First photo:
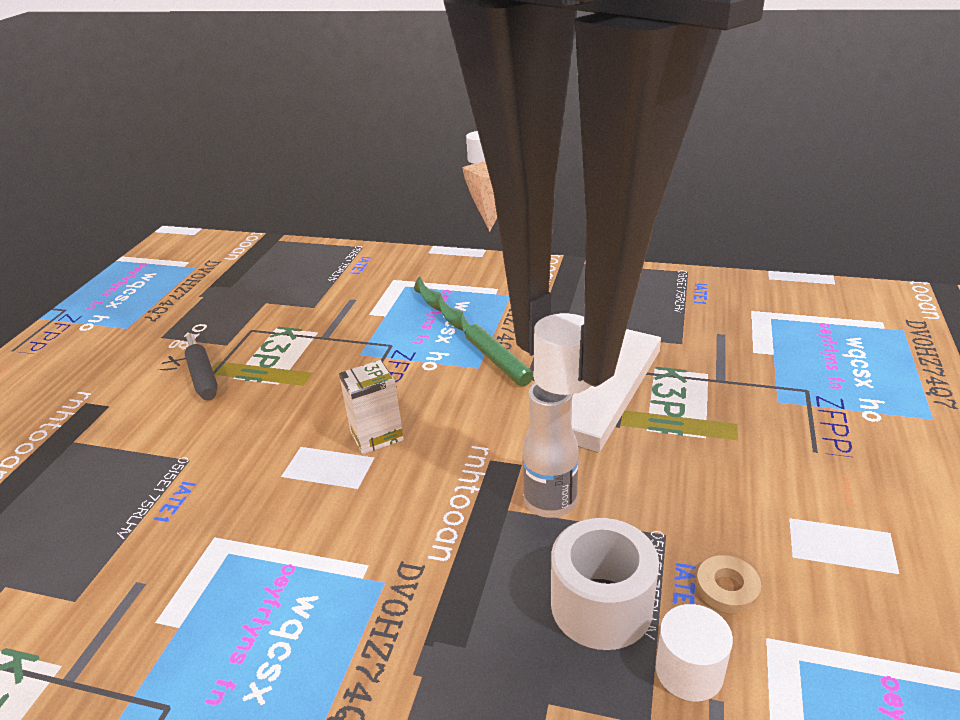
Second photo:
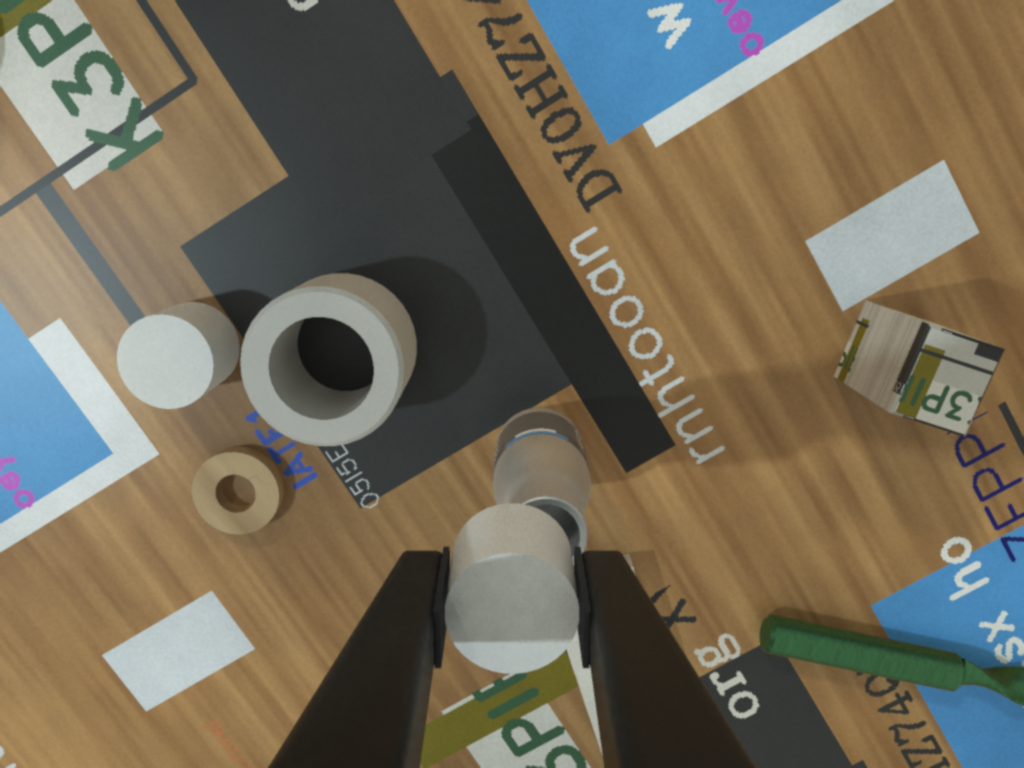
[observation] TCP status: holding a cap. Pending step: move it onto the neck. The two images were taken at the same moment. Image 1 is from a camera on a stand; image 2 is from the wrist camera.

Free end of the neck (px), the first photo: (550, 391)
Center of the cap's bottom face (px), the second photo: (511, 557)
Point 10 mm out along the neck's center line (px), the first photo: (550, 368)
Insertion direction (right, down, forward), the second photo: [0.01, -0.23, 0.97]
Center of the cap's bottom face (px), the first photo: (563, 377)
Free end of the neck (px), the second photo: (545, 536)
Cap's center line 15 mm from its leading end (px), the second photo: (511, 600)
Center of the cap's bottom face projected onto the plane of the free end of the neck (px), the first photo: (563, 398)
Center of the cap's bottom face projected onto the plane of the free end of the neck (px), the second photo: (512, 536)
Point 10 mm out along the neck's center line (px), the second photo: (547, 559)
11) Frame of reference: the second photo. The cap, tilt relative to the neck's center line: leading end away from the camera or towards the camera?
Towards
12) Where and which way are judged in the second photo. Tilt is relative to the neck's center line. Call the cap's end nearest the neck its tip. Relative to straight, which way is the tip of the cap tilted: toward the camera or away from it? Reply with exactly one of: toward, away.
toward
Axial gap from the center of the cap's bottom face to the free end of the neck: 9.4 mm
